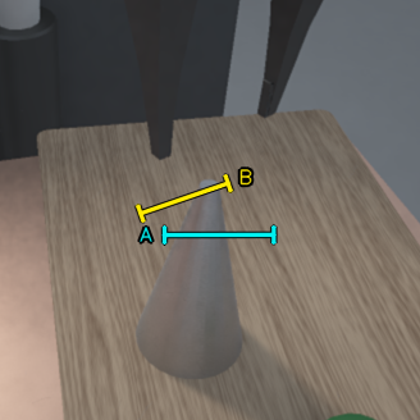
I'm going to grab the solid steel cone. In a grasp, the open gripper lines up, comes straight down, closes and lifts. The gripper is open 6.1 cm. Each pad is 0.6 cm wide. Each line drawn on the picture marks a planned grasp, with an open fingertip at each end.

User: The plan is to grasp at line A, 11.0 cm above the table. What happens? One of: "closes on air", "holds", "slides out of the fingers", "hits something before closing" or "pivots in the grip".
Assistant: closes on air
